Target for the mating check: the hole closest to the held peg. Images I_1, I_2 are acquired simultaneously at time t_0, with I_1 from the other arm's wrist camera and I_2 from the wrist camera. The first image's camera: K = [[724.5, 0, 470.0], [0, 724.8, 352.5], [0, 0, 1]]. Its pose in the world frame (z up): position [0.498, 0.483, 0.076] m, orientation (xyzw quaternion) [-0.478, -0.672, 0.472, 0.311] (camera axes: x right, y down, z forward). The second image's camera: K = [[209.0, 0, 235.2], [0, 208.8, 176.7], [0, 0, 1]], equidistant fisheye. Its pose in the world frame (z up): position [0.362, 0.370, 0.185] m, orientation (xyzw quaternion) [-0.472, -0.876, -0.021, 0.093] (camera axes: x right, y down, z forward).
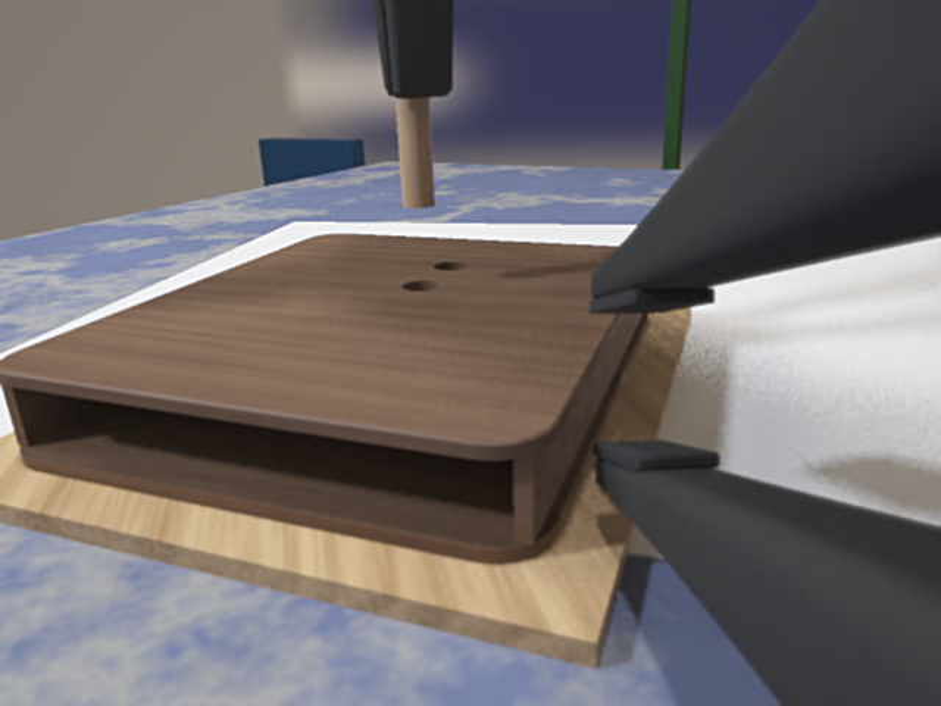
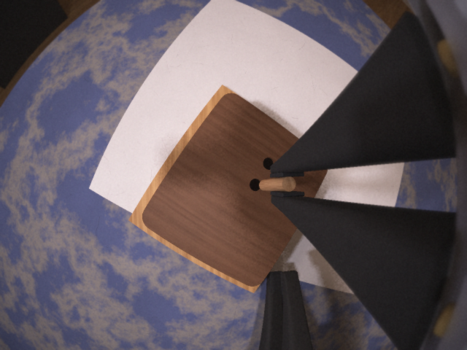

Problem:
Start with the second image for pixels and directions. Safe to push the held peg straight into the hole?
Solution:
Yes. It's lined up and straight, so guide it straight in.
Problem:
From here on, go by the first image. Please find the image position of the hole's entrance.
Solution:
(421, 285)
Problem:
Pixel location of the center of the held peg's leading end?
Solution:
(419, 205)
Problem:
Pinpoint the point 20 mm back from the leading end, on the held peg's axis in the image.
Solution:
(414, 120)
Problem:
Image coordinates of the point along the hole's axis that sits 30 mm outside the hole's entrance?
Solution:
(414, 165)
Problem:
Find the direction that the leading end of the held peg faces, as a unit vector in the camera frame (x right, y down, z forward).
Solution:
[0.03, 0.93, 0.36]
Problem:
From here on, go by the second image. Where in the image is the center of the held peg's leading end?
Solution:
(264, 185)
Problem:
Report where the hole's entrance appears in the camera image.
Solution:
(255, 184)
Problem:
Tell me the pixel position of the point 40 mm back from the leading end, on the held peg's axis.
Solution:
(288, 184)
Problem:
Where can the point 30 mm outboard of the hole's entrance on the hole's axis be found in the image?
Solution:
(268, 184)
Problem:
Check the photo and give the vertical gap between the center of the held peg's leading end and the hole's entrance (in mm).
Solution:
20.4 mm
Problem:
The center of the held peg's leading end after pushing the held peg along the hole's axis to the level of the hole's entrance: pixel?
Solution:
(256, 185)
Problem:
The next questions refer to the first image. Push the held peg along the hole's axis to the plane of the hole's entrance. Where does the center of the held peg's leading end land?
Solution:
(423, 286)
